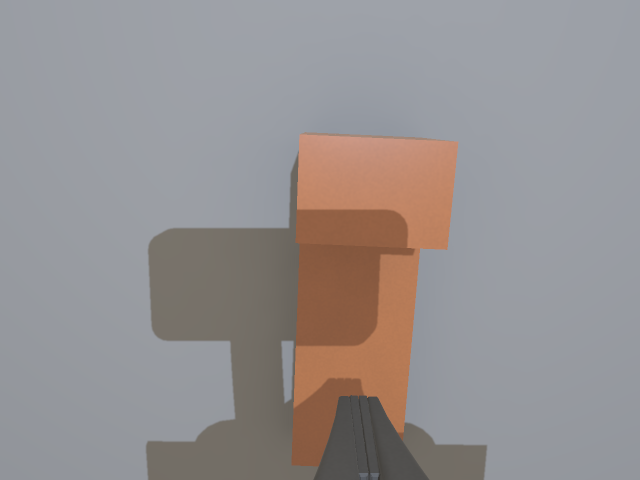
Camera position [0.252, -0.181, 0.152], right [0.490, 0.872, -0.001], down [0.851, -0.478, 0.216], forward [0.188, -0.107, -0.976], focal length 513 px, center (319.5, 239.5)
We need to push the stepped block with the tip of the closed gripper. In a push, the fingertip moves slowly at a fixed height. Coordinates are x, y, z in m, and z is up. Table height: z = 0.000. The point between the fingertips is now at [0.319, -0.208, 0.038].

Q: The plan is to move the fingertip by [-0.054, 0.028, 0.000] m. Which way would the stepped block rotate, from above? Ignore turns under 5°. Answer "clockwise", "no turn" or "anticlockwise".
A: no turn

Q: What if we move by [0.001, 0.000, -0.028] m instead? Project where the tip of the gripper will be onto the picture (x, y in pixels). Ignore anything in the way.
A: [354, 372]

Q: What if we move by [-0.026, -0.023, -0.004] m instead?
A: [227, 372]

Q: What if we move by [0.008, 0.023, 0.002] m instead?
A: [455, 411]

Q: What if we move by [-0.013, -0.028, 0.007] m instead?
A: [230, 447]
